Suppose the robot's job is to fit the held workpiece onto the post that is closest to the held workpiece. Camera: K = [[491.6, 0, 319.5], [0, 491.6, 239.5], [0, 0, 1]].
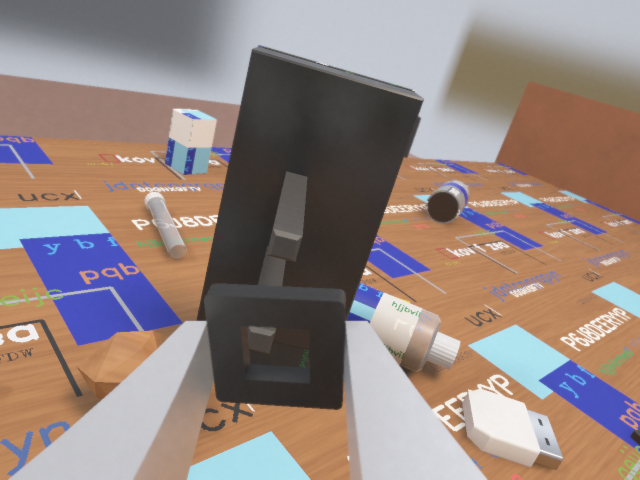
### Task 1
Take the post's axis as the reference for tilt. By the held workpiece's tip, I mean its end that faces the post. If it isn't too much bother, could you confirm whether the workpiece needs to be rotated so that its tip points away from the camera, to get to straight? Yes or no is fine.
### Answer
Yes
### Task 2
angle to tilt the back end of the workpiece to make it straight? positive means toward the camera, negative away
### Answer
+3.3°
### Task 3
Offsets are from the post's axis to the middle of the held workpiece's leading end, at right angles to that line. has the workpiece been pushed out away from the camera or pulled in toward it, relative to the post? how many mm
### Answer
pushed out away from the camera, 3.8 mm
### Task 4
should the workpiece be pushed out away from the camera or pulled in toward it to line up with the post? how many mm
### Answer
pulled in toward the camera, 3.8 mm
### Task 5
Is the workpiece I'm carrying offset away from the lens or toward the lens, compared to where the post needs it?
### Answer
It's offset away from the lens.
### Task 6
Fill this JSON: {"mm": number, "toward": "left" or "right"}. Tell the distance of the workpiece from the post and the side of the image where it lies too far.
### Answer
{"mm": 1.9, "toward": "right"}
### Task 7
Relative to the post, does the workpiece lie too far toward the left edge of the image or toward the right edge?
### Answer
It lies too far toward the right edge.
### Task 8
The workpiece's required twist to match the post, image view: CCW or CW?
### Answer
CW
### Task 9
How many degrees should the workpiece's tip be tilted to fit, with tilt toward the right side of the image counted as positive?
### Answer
-4.8°
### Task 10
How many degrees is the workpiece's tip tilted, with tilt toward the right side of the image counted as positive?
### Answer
4.8°
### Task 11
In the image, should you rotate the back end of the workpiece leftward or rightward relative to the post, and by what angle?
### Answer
Rightward, 4.8°
